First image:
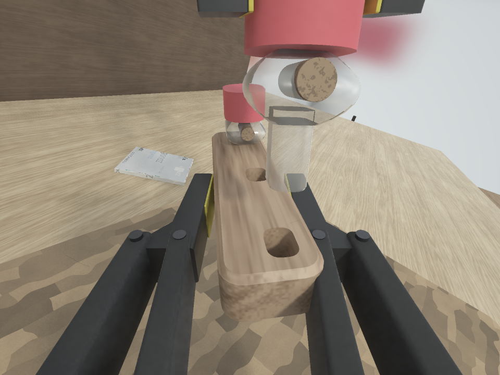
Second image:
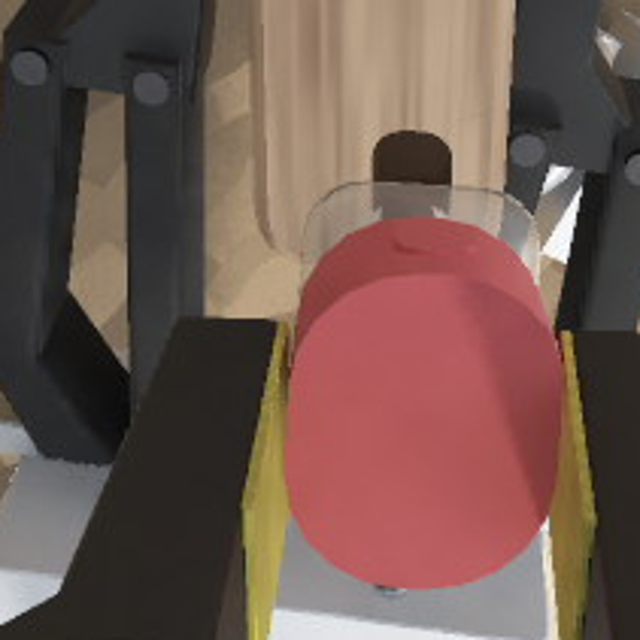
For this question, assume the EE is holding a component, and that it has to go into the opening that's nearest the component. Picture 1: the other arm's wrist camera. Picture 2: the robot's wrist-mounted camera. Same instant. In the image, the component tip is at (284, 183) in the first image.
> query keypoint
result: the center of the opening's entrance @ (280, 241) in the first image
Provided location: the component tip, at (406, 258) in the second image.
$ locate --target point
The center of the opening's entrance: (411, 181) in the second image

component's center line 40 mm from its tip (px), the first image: (298, 13)
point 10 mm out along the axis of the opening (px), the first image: (282, 215)
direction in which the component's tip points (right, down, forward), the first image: [-0.03, 0.93, 0.36]
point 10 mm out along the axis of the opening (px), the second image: (409, 215)
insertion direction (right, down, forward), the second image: [0.02, -0.51, 0.86]
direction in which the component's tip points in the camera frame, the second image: [-0.04, -0.38, 0.92]
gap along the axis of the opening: 21.4 mm
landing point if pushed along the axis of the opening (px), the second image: (411, 182)
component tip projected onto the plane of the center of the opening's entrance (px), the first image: (280, 241)

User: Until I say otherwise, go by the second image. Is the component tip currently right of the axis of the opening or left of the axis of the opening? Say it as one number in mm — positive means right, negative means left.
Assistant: 0.0

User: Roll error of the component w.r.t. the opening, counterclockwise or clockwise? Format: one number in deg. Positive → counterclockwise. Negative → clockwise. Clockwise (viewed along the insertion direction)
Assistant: -3

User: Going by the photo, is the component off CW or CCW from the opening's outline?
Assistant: It's off 3° CW.

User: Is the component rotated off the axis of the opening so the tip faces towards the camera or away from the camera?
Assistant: away

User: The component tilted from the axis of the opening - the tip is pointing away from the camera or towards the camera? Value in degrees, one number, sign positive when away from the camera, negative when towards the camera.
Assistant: 8

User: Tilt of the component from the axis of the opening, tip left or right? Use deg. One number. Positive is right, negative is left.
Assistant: -3

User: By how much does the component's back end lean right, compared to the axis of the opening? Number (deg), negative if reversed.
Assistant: 3

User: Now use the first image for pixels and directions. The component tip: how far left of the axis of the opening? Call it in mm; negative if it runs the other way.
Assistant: 0.0
